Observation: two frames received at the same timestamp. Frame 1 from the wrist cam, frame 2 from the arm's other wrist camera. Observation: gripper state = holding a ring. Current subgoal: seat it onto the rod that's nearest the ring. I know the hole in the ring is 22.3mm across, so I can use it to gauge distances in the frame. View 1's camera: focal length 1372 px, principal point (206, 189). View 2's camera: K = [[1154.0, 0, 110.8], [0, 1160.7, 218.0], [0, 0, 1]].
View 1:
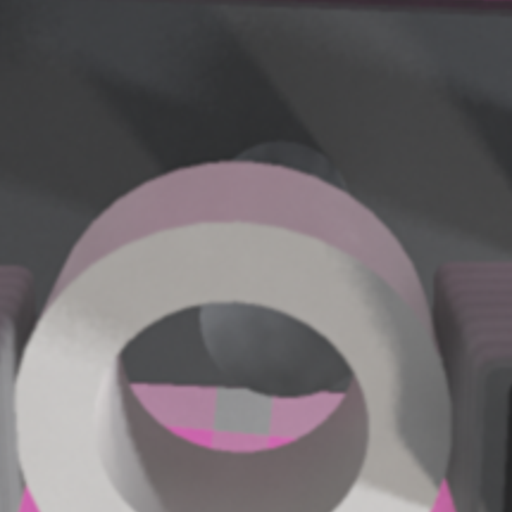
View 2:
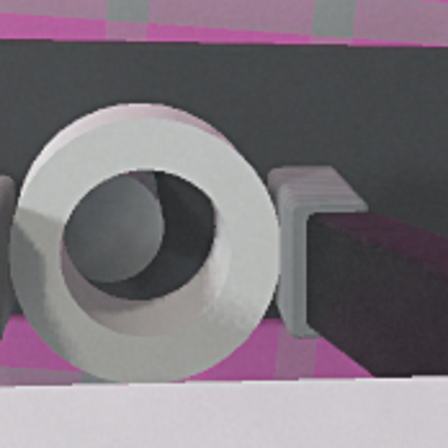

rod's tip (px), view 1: (287, 318)
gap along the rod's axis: 3.8 mm
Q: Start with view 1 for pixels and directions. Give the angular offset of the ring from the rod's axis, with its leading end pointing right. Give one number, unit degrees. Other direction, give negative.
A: 1
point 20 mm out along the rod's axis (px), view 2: (106, 262)
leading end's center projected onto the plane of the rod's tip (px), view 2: (138, 220)
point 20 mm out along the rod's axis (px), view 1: (293, 410)
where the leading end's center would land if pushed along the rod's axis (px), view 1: (239, 328)
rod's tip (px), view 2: (107, 227)
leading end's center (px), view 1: (238, 343)
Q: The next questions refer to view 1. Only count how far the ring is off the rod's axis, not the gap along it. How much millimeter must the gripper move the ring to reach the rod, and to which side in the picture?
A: 4.6 mm to the right
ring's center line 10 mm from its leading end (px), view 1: (234, 390)
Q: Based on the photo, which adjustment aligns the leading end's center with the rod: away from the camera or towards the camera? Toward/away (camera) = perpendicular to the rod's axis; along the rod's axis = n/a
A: towards
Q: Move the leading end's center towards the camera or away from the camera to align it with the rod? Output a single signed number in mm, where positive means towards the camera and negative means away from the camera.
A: 0.9
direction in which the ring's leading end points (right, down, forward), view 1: [0.06, -0.29, 0.95]
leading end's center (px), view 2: (139, 226)
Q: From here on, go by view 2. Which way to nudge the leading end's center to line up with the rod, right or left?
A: left
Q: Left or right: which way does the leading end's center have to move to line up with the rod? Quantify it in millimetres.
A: 4.6 mm left
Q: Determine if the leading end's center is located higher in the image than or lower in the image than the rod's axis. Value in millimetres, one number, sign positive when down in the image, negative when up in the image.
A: -1.1
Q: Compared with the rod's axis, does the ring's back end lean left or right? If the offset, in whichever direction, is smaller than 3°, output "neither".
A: neither
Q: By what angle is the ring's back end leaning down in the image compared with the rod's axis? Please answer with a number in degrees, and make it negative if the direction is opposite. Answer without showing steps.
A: -1
